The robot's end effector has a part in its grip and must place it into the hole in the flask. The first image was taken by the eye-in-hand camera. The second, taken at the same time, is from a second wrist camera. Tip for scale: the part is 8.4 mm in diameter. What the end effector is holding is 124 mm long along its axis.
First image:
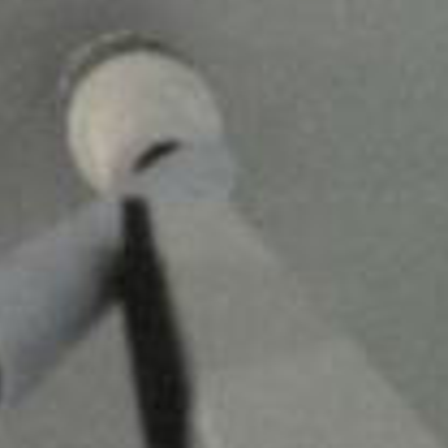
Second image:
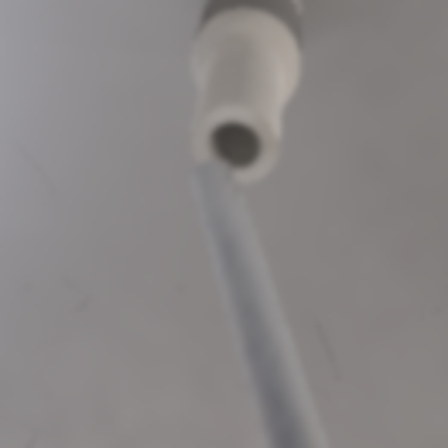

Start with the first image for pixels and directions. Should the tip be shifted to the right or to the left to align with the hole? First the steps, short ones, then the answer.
Tip at (204,170), hole at (170,178)
Gap along the axis ≈ 7.5 mm
Pushed straight in, it lands at (197,159)
Its miss has a component of 26.9 px to the right
Scale that way ≈ 7.41 px/mm
Offset = 26.9 / 7.41 = 3.6 mm
Answer: Left
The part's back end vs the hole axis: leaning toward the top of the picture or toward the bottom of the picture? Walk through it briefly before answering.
Tip at (204,170)
50 mm back along its center line: (142,220)
If it were straight, that would be at (269,270)
The difference has a component of 45.8 px toward the top of the picture
At about 9.73 px/mm, that's 45.8 / 9.73 = 4.7 mm
Its back end leans asin(4.7 / 50) = 5° that way, so its tip points toward the bottom of the picture
Answer: Up
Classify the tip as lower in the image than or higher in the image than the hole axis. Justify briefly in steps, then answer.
Tip at (204,170), hole at (170,178)
Gap along the axis ≈ 7.5 mm
Pushed straight in, it lands at (197,159)
Its miss has a component of 19.3 px toward the top of the picture
Scale that way ≈ 7.35 px/mm
Offset = 19.3 / 7.35 = 2.6 mm
Answer: Higher
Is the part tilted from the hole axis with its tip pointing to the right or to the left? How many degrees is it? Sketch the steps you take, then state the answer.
Tip at (204,170)
50 mm back along its center line: (142,220)
If it were straight, that would be at (269,270)
The difference has a component of 124.6 px to the left
At about 9.83 px/mm, that's 124.6 / 9.83 = 12.7 mm
Its back end leans asin(12.7 / 50) = 15° that way, so its tip points to the right
Answer: 15° right
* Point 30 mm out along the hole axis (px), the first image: (198,231)
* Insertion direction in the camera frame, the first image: [0.00, -0.04, 1.00]
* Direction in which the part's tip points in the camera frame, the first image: [0.25, 0.05, 0.97]
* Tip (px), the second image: (212,178)
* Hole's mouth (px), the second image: (234,146)
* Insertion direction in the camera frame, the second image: [-0.01, -0.63, 0.78]
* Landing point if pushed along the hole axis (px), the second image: (216,158)
